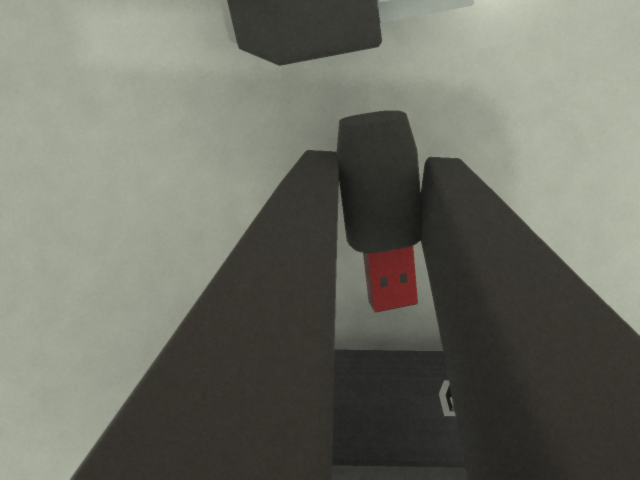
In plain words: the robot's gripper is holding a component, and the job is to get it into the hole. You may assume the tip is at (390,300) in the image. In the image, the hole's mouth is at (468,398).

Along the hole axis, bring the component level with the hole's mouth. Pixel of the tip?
(385,373)
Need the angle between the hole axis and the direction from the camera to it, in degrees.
52 deg
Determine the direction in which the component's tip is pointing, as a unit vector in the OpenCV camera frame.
[0.13, 0.92, 0.36]
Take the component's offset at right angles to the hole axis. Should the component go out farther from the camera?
No
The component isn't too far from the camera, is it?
Yes, it is.
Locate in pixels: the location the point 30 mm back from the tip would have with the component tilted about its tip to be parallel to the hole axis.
(401,140)
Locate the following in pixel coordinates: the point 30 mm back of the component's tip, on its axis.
(374,138)
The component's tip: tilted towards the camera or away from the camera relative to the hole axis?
Towards
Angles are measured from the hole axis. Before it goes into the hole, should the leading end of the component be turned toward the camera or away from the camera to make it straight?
away
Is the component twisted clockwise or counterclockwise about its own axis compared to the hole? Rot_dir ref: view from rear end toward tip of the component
Counterclockwise
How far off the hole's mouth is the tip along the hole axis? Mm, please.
16.3 mm
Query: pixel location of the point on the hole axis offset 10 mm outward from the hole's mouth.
(475,352)
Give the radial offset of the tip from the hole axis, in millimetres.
16.2 mm
